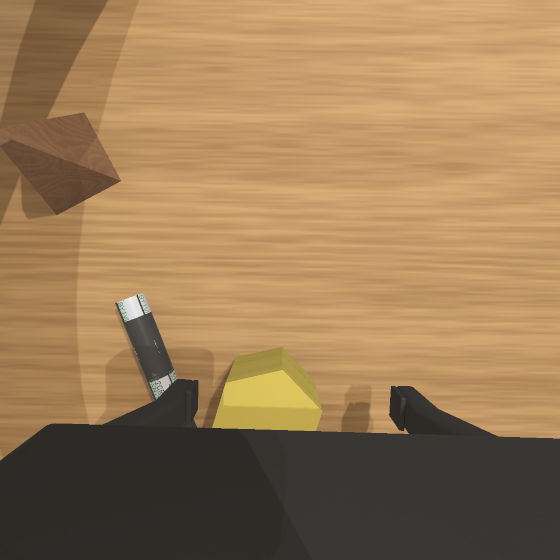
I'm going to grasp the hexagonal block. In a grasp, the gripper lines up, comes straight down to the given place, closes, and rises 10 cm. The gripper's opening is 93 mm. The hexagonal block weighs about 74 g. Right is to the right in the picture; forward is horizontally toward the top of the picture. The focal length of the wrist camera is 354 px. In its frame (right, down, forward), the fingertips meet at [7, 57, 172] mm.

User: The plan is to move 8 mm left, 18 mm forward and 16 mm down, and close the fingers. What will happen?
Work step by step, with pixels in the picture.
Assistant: Open fingertips: [188, 349] and [365, 354]
Their height above the table: 23 mm
Way in: clear.
The fingers overlap it by 17 mm from their tips.
They only catch its edge, so the first finger pushes it aside.
Answer: A finger catches its edge, and pushes it aside.

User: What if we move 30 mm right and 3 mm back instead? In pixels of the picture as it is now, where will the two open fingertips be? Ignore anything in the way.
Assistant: [260, 401] and [451, 407]
